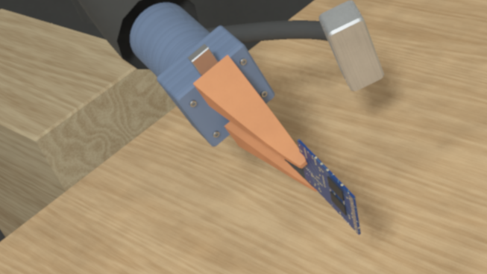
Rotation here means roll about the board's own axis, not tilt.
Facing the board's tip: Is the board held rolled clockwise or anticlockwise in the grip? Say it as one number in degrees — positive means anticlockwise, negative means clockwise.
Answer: -12

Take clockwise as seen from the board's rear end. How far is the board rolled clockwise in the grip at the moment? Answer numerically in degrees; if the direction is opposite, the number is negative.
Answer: -12

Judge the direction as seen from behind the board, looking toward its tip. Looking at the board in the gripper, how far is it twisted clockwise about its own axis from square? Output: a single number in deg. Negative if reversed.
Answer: -12
